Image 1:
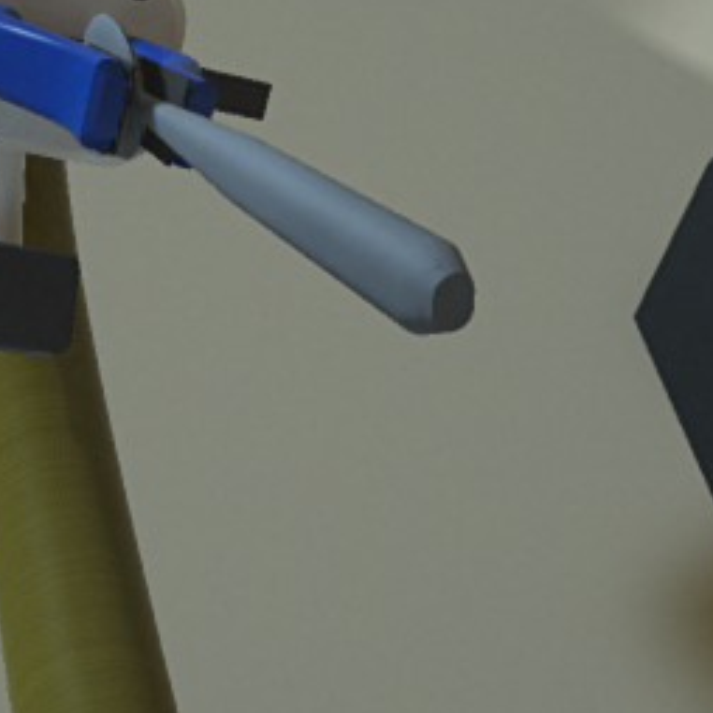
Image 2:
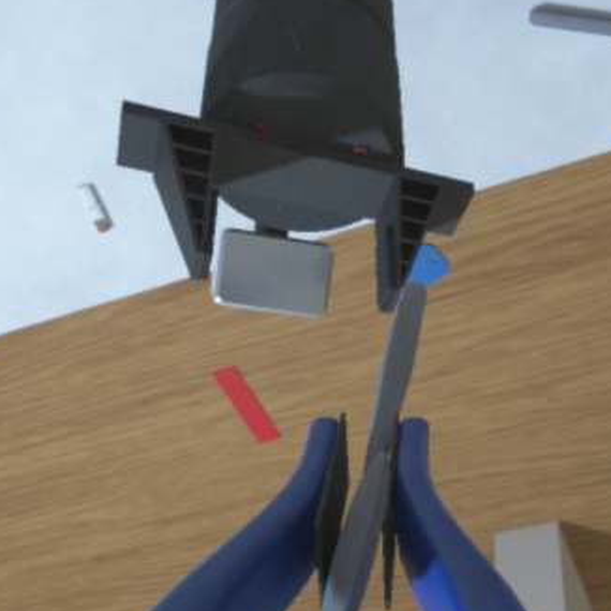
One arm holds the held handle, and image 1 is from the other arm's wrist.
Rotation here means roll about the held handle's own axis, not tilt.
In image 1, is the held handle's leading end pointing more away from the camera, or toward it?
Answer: Toward

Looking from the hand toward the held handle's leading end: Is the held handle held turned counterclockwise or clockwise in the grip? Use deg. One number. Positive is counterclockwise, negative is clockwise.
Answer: -18
